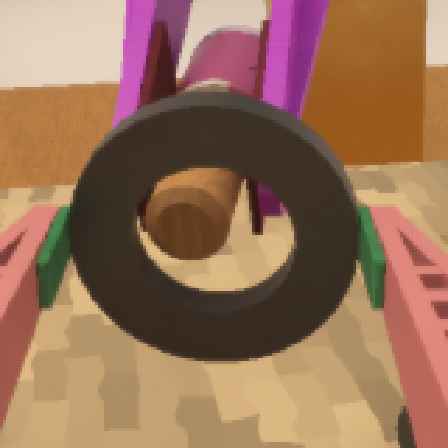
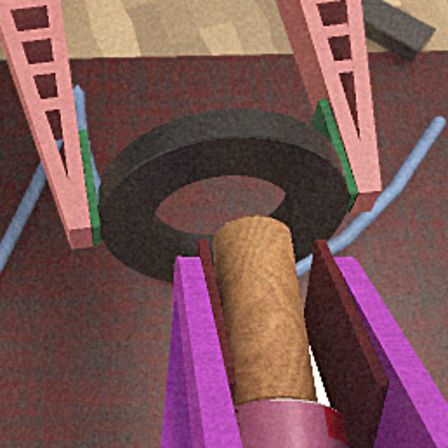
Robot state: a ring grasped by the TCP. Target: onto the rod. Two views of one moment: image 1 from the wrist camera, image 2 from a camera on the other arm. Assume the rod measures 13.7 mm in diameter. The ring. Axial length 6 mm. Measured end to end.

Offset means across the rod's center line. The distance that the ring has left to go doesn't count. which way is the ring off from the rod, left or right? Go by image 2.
left

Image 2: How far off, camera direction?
3 mm too close to the camera.

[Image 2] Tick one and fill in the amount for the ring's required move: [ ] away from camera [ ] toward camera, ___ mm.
Away from camera, 3 mm

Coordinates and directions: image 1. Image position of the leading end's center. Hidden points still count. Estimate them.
(216, 223)

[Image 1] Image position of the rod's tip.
(184, 230)

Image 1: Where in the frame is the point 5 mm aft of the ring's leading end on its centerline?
(212, 239)

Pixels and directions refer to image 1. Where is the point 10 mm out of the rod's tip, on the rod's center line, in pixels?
(173, 262)

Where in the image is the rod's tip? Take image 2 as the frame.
(250, 230)

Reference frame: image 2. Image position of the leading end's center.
(221, 220)

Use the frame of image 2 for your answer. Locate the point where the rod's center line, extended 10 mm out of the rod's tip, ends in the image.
(244, 188)

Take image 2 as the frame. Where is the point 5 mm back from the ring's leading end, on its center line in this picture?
(218, 198)

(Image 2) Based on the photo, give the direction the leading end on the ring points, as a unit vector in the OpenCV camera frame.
[0.01, 0.81, -0.58]

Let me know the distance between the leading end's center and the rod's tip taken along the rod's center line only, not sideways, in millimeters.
1 mm

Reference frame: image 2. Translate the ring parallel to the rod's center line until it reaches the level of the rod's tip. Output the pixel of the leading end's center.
(222, 224)

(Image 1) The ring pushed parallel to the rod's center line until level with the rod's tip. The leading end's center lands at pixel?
(217, 220)

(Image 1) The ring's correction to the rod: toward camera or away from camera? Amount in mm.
Away from camera, 3 mm.

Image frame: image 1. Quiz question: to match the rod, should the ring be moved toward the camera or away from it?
Away from it
